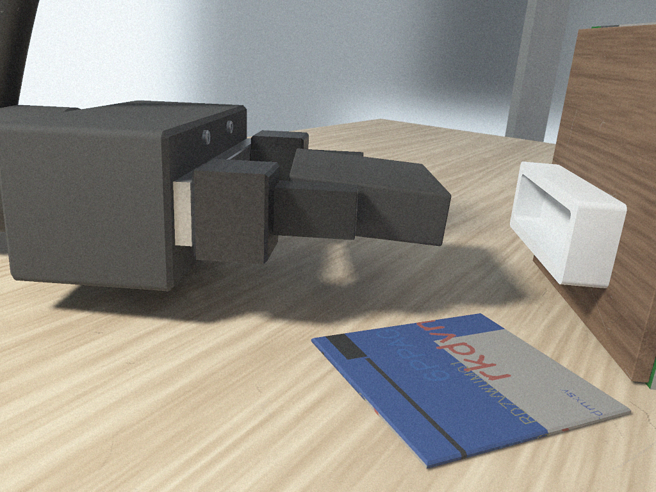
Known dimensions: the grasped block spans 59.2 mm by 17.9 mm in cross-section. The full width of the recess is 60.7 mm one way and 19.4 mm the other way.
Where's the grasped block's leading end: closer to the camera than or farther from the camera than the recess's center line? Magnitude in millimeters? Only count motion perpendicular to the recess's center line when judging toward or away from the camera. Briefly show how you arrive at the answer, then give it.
Leading end at (431, 200), recess at (538, 215)
Gap along the axis ≈ 40.1 mm
Pushed straight in, it lands at (539, 210)
Its miss has a component of 0.4 px closer to the camera
Scale that way ≈ 0.88 px/mm
Offset = 0.4 / 0.88 = 0.5 mm
Final answer: Closer, 0.5 mm

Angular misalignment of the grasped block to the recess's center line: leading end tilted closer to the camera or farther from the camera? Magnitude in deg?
Farther, 3°

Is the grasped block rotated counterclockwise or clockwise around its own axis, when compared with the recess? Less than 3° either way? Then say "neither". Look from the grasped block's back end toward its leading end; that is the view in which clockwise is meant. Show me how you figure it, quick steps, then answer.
Across its leading end, its midline runs from (427, 223) to (435, 177)
Matched to the recess, that would run from (426, 223) to (435, 177)
So it's rolled about 1° counterclockwise
Final answer: neither

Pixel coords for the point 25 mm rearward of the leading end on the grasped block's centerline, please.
(364, 192)

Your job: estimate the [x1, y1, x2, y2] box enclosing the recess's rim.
[513, 173, 571, 268]

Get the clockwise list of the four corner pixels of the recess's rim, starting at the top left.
(522, 173), (571, 211), (559, 268), (513, 218)

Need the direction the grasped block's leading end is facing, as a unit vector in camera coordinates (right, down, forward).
[0.99, 0.12, 0.04]

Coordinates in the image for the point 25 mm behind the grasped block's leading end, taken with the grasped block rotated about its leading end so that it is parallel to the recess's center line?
(364, 194)
